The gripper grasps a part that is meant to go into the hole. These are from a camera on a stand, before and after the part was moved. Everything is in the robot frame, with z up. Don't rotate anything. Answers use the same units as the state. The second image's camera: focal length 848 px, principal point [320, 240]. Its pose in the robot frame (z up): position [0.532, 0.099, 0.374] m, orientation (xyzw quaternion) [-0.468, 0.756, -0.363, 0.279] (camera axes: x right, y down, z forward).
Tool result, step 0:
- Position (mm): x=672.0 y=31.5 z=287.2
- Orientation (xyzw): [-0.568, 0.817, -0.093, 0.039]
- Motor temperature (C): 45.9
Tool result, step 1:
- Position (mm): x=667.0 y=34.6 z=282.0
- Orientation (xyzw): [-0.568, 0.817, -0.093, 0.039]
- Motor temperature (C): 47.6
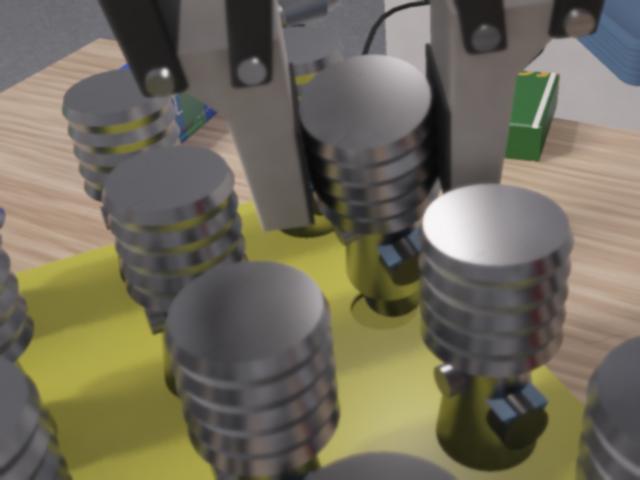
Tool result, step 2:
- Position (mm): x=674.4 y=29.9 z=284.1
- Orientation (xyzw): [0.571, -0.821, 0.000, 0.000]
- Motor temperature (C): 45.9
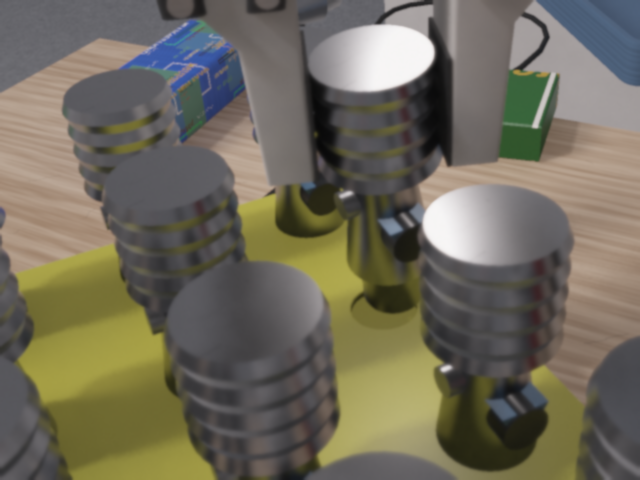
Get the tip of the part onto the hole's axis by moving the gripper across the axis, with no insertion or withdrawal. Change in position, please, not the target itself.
x=0.9 y=2.6 z=0.0
